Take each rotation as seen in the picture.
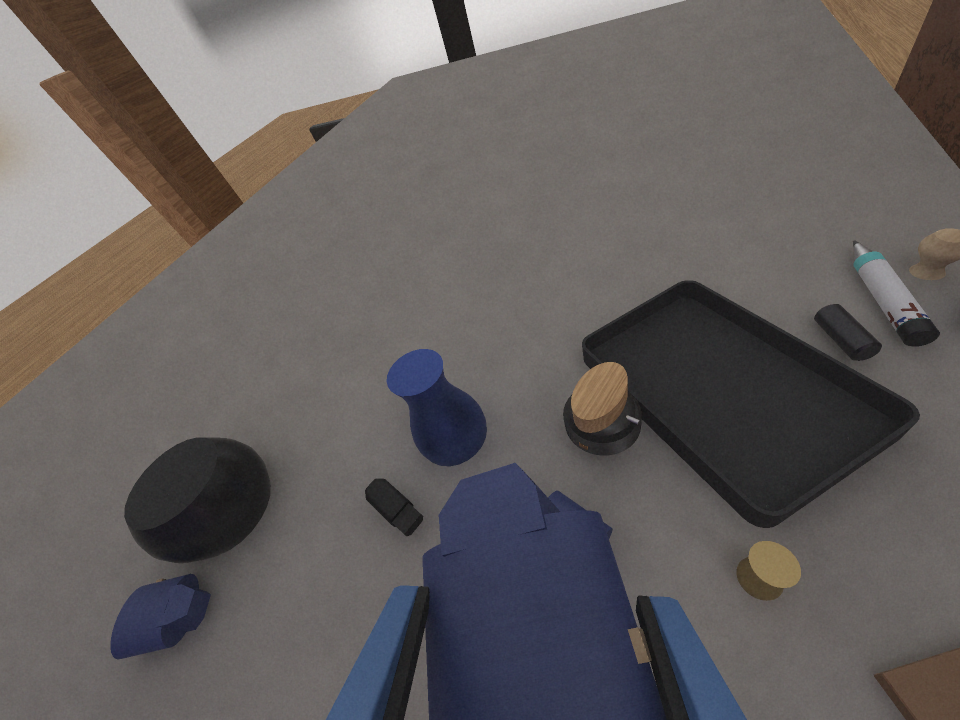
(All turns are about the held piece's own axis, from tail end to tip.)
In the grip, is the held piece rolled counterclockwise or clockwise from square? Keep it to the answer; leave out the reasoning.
counterclockwise
